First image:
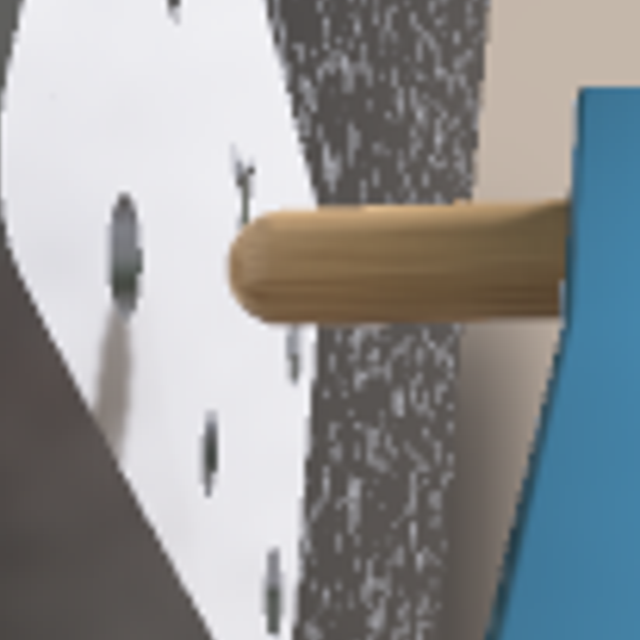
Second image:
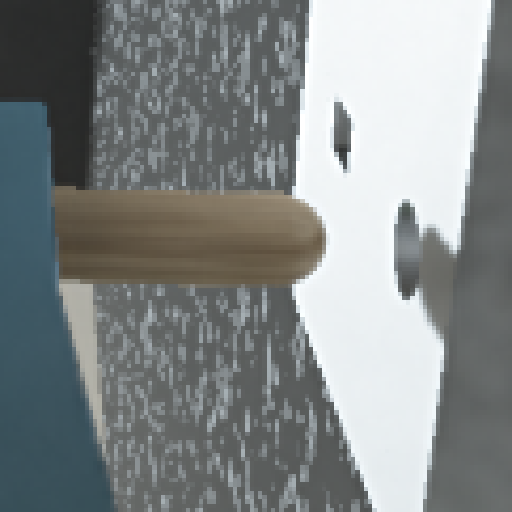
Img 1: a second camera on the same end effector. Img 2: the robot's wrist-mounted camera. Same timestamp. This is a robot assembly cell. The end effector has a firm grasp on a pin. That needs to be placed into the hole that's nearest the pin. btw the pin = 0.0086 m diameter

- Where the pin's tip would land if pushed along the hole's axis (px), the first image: (128, 271)
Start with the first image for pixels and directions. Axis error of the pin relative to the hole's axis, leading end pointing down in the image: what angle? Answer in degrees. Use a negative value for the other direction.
1
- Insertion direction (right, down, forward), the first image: [-1.00, 0.02, -0.01]
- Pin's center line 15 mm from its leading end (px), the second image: (161, 237)
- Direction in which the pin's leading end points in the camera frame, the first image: [-1.00, 0.04, -0.02]
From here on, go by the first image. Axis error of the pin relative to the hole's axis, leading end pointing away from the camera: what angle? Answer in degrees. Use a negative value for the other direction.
-1
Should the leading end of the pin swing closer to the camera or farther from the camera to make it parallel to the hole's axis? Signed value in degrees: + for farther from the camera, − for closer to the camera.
1
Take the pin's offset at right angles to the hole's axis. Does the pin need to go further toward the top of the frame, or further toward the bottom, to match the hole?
Further toward the top
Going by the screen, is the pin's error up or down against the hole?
The error is down on the screen.
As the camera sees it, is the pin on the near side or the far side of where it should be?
the far side
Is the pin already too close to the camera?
No
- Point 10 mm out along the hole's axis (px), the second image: (297, 249)
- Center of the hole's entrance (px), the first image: (125, 257)
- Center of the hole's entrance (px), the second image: (406, 250)
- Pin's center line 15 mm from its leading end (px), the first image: (430, 263)
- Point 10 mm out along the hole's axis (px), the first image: (257, 256)
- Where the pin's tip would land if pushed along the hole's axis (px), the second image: (408, 241)
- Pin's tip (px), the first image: (227, 270)
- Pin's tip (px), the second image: (325, 240)
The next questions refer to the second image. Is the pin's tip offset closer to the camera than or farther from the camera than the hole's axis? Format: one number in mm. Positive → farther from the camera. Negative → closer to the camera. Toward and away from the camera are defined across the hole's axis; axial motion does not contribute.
-0.9
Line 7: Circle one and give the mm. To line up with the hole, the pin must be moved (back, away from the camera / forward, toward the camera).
Back, away from the camera, 0.9 mm
